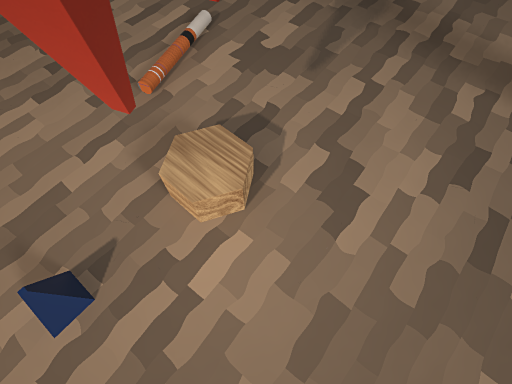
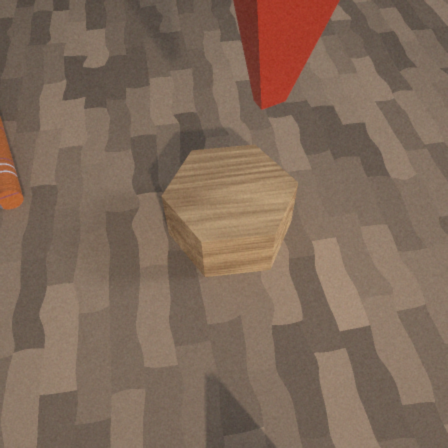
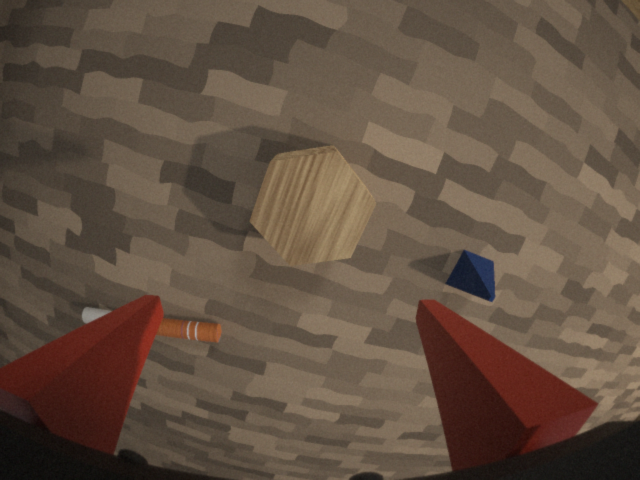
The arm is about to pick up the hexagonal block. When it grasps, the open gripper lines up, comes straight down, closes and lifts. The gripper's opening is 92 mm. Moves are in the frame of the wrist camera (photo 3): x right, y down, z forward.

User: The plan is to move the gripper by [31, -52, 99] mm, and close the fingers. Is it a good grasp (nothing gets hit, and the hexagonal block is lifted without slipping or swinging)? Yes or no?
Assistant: No
